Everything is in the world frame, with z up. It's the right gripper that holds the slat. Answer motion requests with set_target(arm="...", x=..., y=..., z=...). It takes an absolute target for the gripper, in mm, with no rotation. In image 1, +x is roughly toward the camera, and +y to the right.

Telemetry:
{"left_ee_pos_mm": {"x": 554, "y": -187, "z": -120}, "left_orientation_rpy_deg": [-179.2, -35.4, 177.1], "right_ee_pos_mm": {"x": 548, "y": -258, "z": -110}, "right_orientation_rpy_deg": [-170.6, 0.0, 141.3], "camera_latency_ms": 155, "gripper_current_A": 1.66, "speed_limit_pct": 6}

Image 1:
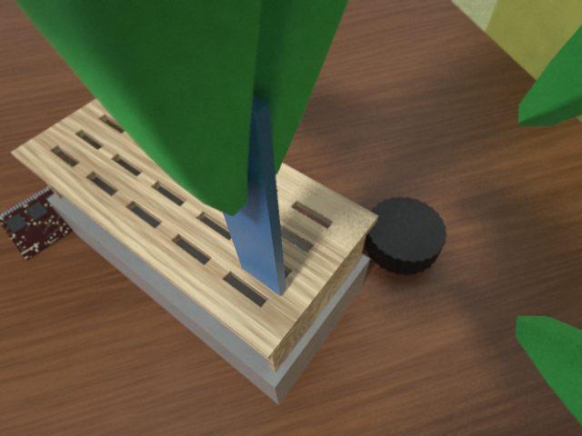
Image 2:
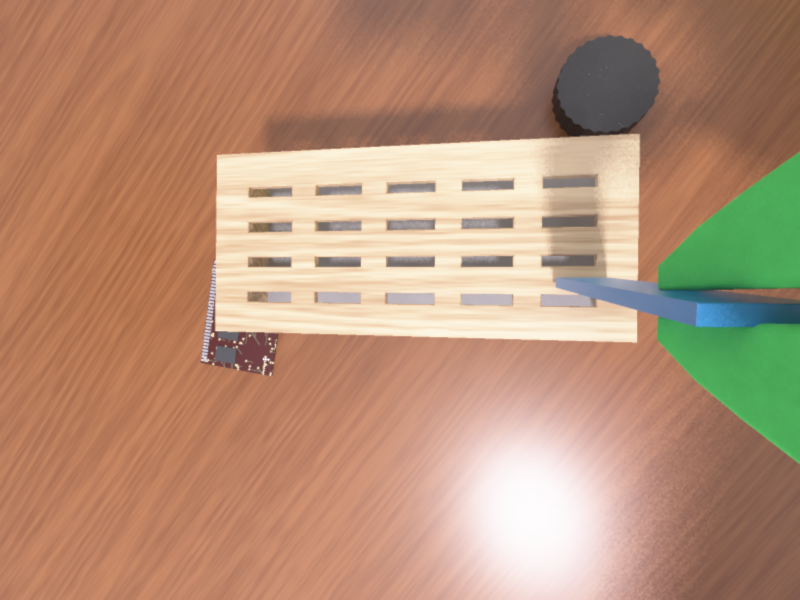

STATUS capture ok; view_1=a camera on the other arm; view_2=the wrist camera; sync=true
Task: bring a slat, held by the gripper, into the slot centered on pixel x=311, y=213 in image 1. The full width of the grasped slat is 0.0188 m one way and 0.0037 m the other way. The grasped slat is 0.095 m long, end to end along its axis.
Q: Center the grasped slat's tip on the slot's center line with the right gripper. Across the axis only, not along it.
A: set_target(arm="right", x=516, y=-238, z=-110)

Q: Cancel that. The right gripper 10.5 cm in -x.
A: set_target(arm="right", x=443, y=-258, z=-110)
